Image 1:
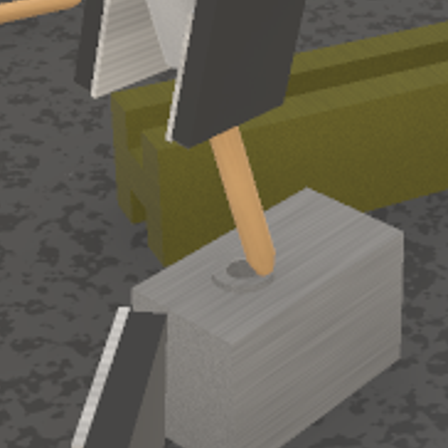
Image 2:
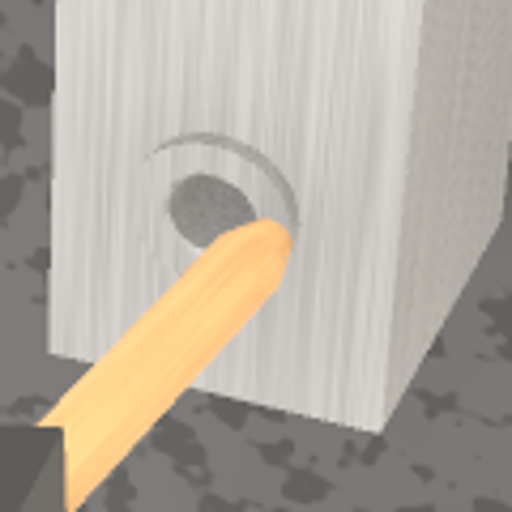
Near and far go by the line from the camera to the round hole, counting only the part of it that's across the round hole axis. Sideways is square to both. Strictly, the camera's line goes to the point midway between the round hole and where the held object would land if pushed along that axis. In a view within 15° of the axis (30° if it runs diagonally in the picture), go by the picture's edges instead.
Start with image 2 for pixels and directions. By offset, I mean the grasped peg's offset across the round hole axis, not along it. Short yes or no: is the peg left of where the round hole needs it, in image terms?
No
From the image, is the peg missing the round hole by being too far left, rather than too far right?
No
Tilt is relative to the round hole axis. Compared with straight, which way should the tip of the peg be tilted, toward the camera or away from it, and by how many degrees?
Away from the camera, 12°
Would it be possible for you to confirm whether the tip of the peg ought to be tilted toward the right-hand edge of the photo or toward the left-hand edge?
It ought to be tilted toward the left-hand edge.
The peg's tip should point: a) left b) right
a
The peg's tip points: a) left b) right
b
